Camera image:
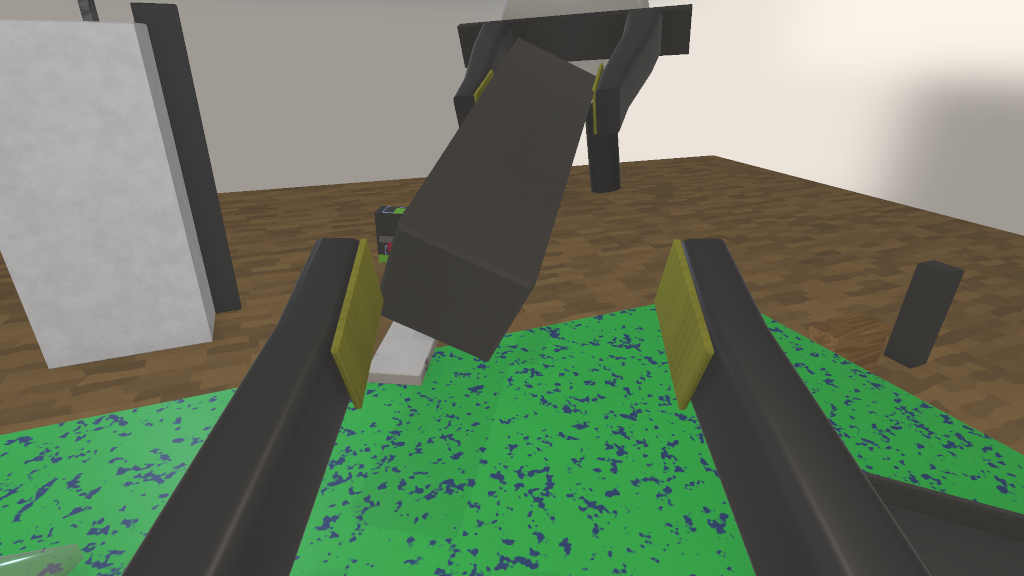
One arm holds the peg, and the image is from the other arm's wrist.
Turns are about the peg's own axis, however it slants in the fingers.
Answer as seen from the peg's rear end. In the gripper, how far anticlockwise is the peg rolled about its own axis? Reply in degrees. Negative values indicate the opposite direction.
29
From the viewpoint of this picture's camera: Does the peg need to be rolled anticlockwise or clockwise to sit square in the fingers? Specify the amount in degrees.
anticlockwise, 29 deg
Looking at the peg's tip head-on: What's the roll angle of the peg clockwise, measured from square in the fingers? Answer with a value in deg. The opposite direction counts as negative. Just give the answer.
29
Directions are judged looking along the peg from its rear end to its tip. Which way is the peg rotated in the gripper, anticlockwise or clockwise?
anticlockwise
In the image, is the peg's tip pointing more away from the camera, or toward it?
toward
